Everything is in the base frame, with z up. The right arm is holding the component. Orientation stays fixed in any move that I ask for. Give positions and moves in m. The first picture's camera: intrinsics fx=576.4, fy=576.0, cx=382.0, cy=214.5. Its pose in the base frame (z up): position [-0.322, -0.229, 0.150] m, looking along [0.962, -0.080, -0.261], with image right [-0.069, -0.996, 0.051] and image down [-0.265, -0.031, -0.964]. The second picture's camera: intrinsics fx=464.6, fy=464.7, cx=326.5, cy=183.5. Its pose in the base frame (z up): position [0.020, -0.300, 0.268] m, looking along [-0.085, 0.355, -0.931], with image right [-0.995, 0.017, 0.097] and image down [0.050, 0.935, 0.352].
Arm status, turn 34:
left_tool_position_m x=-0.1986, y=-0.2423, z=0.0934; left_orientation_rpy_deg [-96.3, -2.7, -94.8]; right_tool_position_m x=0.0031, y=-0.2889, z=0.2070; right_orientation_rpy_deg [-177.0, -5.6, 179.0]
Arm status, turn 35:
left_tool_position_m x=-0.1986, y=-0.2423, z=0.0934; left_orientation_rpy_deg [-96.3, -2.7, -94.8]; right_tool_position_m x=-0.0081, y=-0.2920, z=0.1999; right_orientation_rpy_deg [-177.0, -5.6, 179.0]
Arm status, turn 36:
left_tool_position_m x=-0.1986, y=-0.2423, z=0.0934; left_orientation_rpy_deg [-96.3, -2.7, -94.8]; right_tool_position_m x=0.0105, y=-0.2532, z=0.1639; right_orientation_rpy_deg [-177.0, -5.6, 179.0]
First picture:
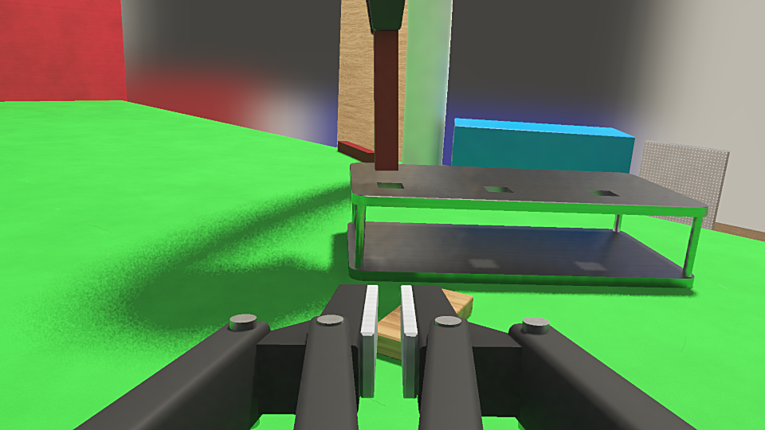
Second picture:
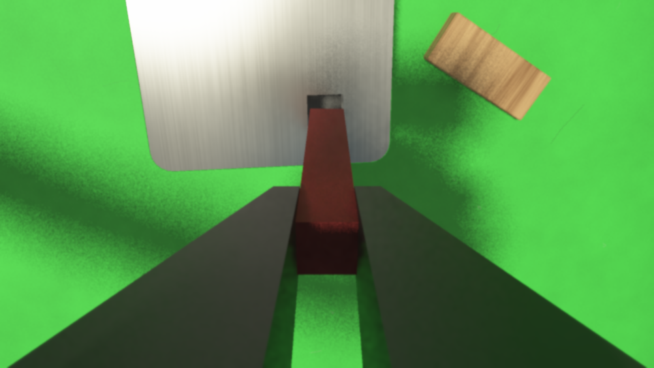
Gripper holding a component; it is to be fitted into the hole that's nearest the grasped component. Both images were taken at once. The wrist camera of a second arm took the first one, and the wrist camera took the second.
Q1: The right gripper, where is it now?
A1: x=0.0105, y=-0.2532, z=0.1639
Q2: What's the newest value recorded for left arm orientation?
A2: [-96.3, -2.7, -94.8]
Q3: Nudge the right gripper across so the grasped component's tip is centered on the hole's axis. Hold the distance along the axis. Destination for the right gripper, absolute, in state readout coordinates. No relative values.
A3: x=0.0102, y=-0.2561, z=0.1639
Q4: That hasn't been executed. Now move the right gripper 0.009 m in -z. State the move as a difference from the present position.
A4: x=0.0000, y=0.0000, z=-0.0090
